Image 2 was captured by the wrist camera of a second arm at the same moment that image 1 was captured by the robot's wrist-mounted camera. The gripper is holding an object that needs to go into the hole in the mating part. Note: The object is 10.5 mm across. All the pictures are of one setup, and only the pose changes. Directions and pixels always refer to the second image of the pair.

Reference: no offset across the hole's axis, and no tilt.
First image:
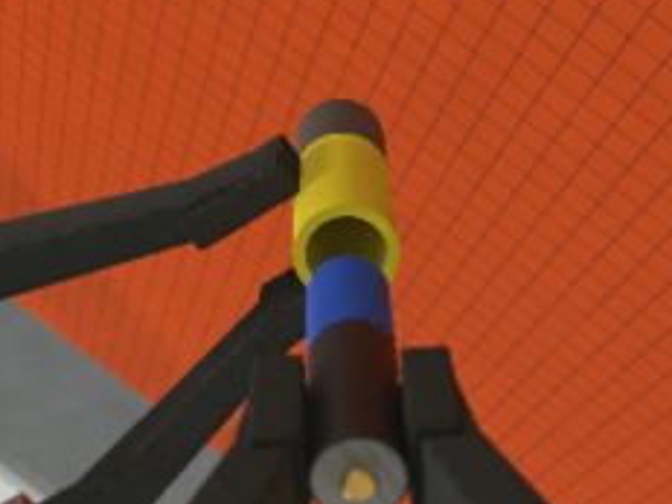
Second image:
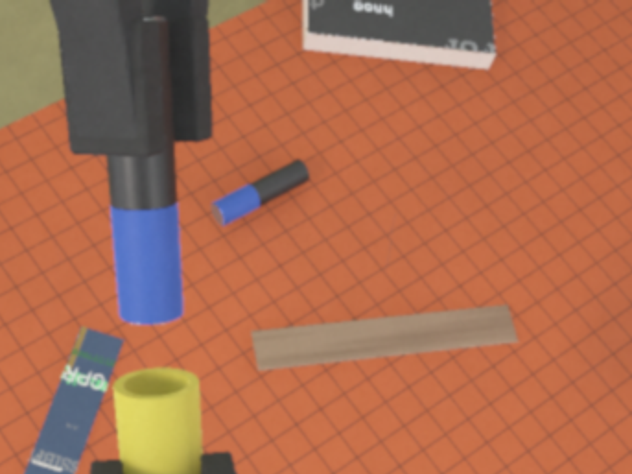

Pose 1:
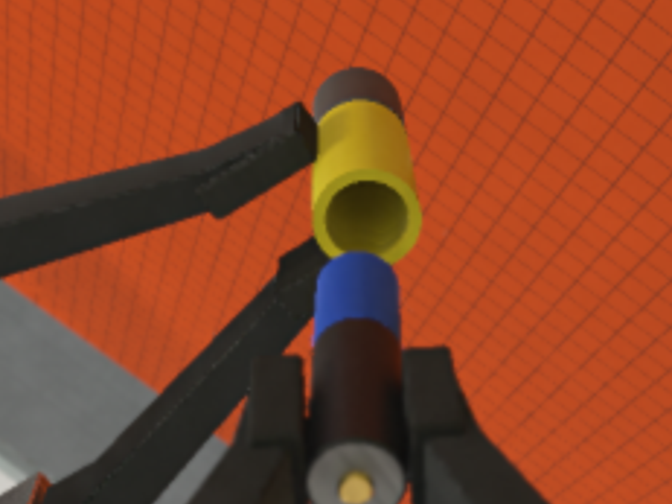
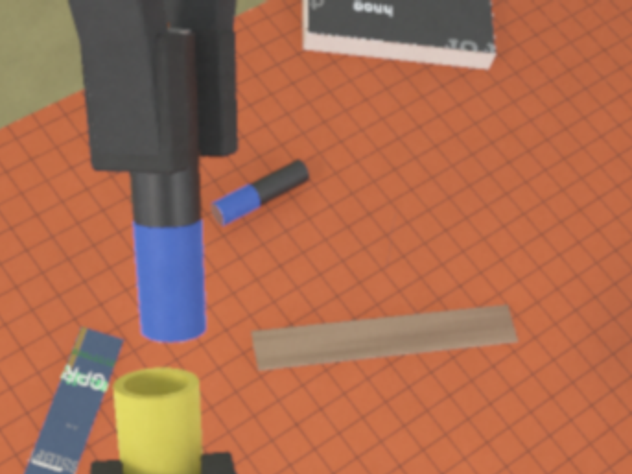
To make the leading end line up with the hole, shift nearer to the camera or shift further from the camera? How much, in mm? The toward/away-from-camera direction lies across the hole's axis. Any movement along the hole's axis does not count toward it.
4.0 mm further
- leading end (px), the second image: (173, 331)
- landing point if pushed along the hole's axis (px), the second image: (177, 390)

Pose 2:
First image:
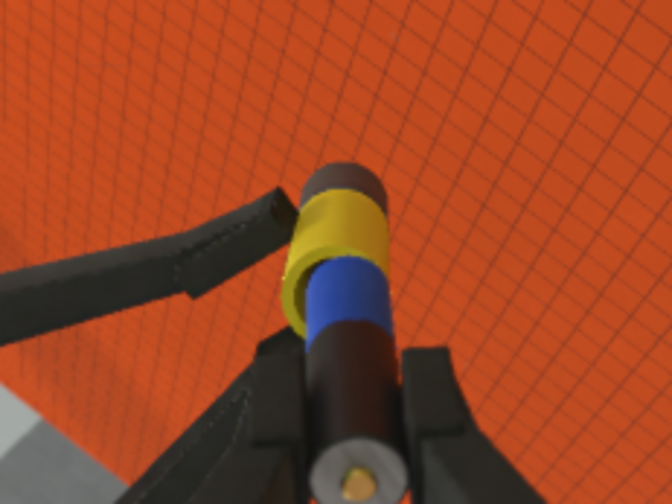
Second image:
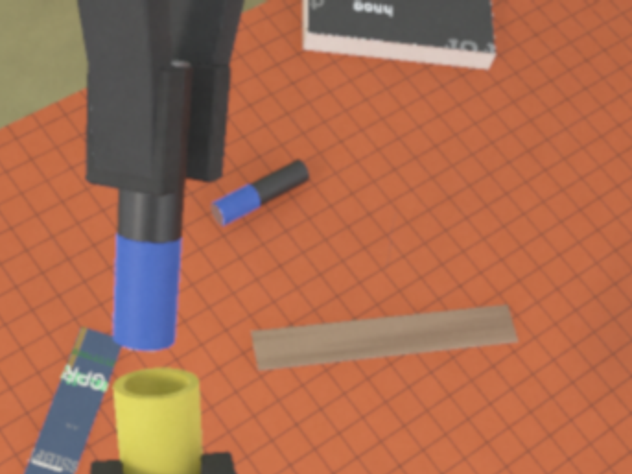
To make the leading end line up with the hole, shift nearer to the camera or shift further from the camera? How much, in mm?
3.2 mm nearer
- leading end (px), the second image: (144, 341)
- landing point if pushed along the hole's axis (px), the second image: (146, 377)

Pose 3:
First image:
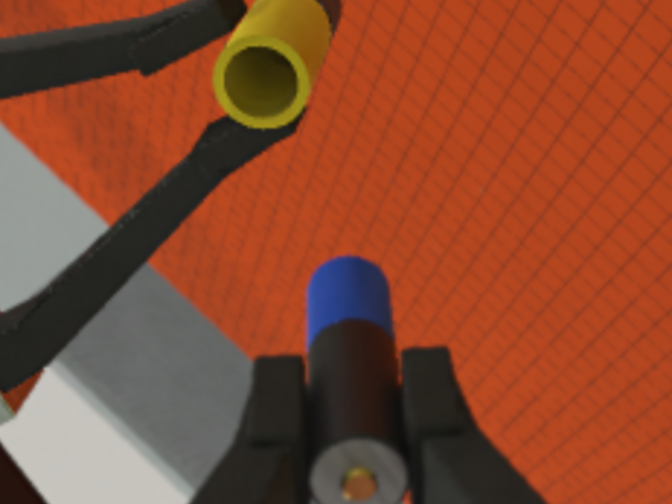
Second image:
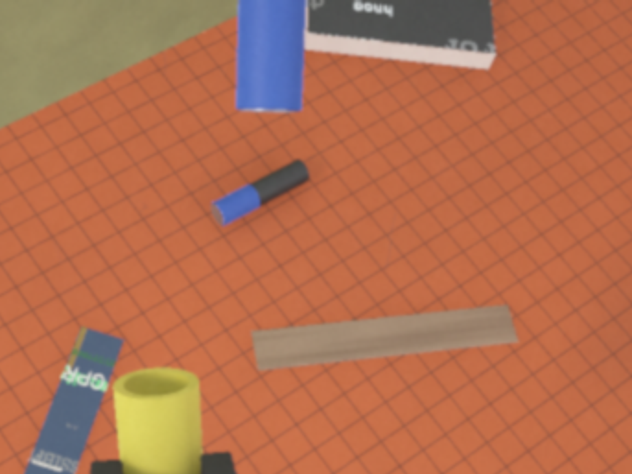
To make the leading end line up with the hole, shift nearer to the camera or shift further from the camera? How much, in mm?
9.6 mm nearer
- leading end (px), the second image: (268, 111)
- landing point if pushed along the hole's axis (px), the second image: (271, 359)

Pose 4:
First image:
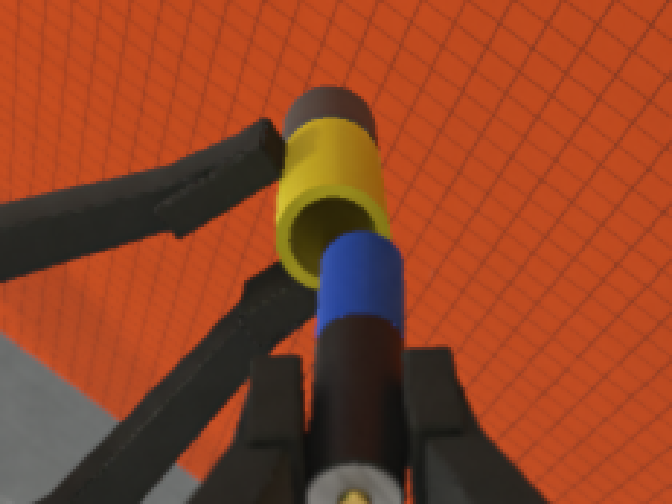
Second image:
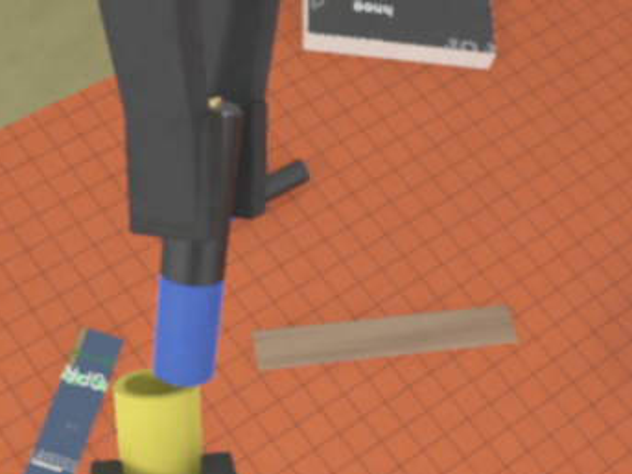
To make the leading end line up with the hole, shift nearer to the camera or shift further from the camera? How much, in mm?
1.5 mm nearer
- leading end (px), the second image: (183, 372)
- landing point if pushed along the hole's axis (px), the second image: (183, 378)
